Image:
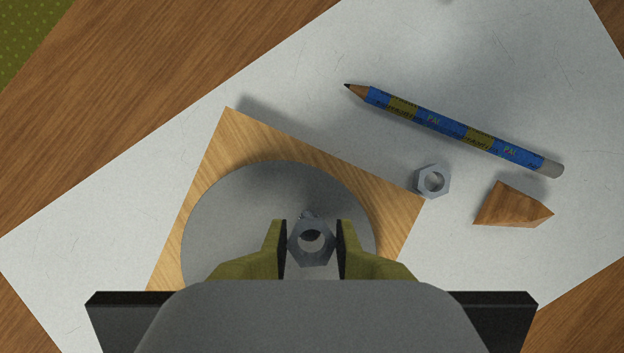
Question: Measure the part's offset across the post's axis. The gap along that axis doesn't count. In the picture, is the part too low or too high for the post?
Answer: It's too low in the picture.
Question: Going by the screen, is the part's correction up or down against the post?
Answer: The correction is up on the screen.
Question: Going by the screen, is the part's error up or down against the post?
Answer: The error is down on the screen.
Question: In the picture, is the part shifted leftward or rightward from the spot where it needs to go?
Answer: It's shifted rightward.
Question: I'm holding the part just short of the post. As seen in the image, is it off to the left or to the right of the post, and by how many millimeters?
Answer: To the right, 1 mm
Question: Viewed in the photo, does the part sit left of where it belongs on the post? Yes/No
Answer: No
